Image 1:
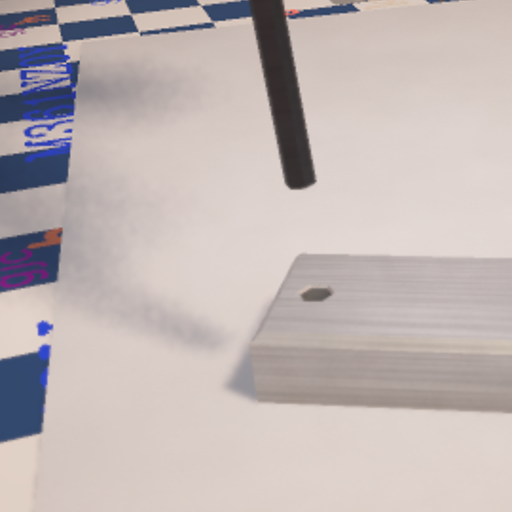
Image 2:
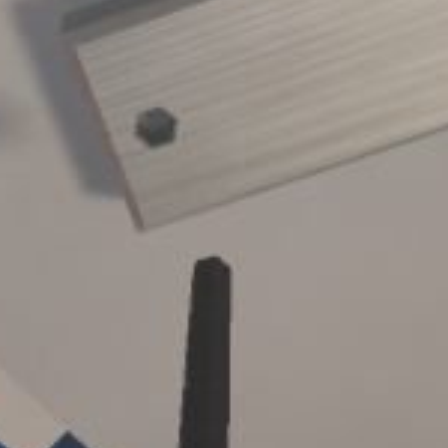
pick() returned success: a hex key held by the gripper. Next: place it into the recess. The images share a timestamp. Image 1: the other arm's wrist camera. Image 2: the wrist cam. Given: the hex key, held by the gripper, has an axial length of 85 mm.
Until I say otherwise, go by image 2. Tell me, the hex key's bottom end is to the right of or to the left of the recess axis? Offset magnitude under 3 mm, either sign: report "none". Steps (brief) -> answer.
Tip at (211, 272), recess at (155, 128)
Gap along the axis ≈ 29.0 mm
Pushed straight in, it lands at (199, 188)
Its miss has a component of 37.6 px to the right
Scale that way ≈ 6.33 px/mm
Offset = 37.6 / 6.33 = 5.9 mm
So: right
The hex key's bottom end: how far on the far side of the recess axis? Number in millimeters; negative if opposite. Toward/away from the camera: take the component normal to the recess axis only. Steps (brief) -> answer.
Image 2: tip at (211, 272), recess at (155, 128)
Image 1: tip at (301, 184), recess at (315, 292)
Let g be the gap along the axis, d the offset away from image 2's camera, and s the offset to the right in image 2
s ≈ 5.9 mm
In image 2 it looks 20.2 mm out along the axis: 0.35 g + 0.94 d - 0.04 s = 20.2
In image 1 it looks 19.2 mm out along the axis: 0.87 g - 0.42 d - 0.24 s = 19.2
Solving: g = 29.0 mm, d = 10.9 mm
So: 10.9
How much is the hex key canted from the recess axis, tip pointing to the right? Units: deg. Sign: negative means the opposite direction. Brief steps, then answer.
Tip at (211, 272)
30 mm back along its center line: (205, 393)
If it were straight, that would be at (228, 394)
The difference has a component of 22.9 px to the left
At about 8.81 px/mm, that's 22.9 / 8.81 = 2.6 mm
Its back end leans asin(2.6 / 30) = 5° that way, so its tip points to the right
So: 5
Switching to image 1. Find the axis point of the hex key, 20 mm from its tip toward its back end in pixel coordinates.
(279, 73)
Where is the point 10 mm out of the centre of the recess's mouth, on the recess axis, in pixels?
(310, 248)
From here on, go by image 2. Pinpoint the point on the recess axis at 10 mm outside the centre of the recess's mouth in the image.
(157, 151)
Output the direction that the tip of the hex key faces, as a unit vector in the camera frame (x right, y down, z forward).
[0.03, -0.31, 0.95]
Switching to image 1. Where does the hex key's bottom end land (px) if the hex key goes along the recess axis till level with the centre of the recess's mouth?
(317, 325)
